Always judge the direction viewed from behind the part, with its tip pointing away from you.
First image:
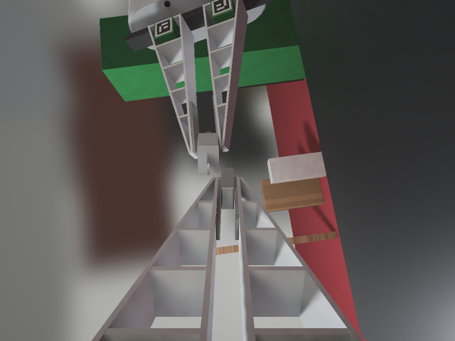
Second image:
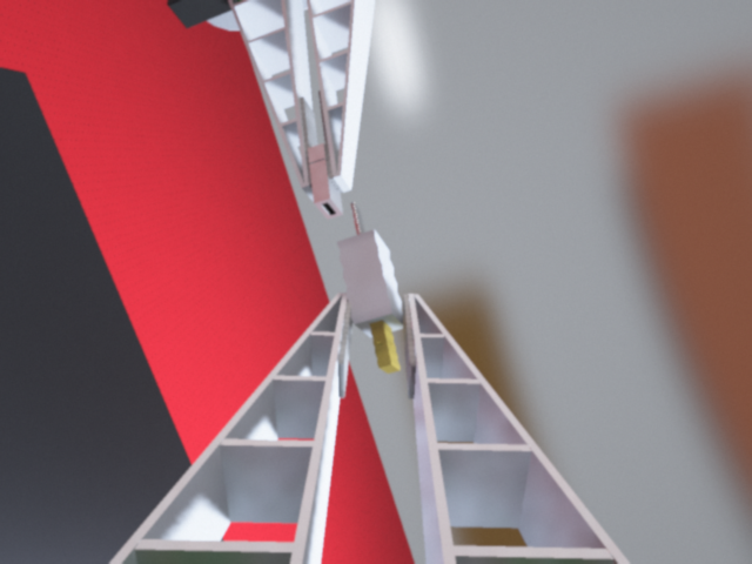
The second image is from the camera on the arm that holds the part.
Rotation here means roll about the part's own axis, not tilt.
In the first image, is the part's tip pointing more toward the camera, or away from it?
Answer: toward
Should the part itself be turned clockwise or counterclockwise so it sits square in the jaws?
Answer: clockwise
